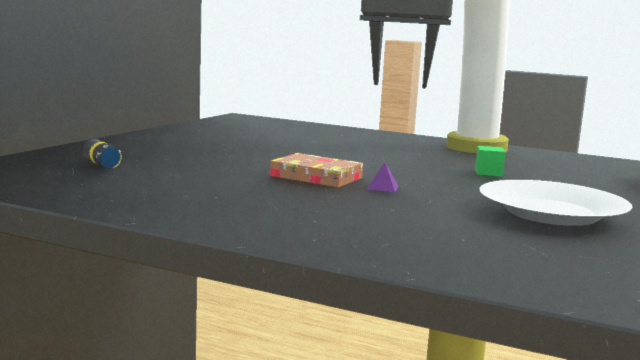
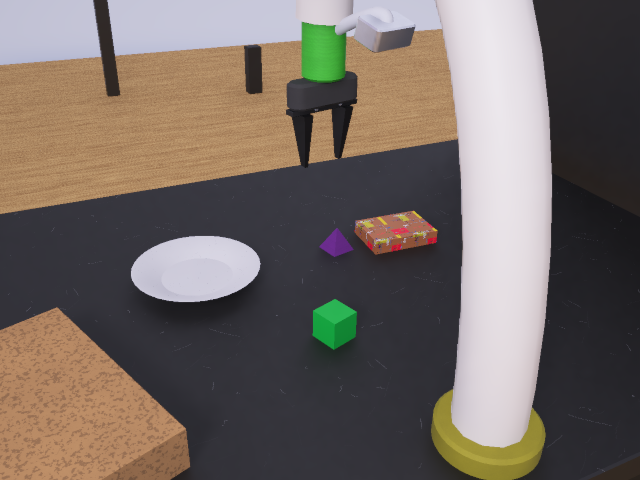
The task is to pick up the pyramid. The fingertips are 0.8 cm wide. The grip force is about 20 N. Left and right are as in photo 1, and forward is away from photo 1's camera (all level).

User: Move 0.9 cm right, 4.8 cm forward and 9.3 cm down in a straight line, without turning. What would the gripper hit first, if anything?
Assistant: Nothing
